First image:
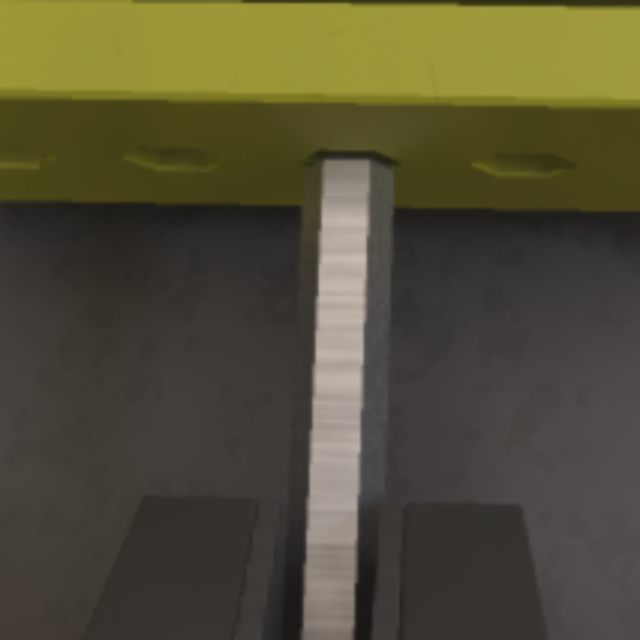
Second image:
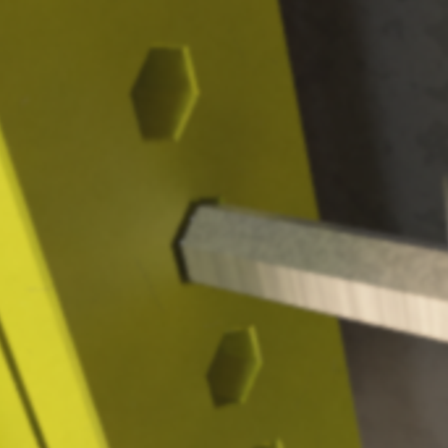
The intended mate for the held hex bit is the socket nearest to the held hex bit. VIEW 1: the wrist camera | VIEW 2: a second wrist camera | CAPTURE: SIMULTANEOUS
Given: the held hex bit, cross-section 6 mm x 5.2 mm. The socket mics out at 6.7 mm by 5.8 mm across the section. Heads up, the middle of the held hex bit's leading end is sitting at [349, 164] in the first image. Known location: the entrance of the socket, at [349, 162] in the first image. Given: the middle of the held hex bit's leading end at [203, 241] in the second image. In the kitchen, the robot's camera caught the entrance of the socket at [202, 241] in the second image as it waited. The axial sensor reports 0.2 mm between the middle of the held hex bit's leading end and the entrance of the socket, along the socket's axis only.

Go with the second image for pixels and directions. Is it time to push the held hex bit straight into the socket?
Yes. It's lined up and straight, so slide it straight in.
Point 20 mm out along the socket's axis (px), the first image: [337, 476]
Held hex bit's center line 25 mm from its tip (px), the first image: [333, 565]
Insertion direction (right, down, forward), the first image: [0.02, -0.93, 0.36]
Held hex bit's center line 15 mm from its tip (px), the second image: [396, 281]
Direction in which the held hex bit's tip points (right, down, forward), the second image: [-0.69, -0.24, 0.68]
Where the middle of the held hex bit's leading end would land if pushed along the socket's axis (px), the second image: [202, 241]
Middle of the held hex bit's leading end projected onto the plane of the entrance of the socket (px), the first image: [349, 162]
